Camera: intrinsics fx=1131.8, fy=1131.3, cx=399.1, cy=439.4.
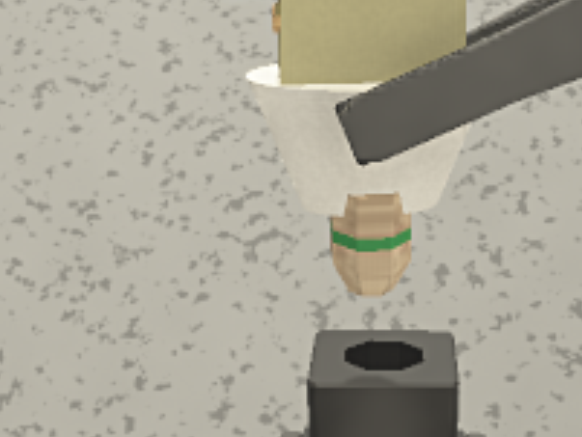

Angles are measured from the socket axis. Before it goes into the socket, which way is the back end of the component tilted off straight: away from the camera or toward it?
The back end is tilted 9° toward the camera.
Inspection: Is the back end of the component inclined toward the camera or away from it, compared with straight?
The back end is inclined 9° toward the camera.
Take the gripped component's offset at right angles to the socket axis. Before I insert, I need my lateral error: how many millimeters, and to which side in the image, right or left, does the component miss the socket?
1.8 mm, left
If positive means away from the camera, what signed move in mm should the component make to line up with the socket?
+2.3 mm
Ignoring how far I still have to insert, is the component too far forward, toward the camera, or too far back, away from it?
It's too far forward.
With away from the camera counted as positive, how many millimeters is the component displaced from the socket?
-2.3 mm
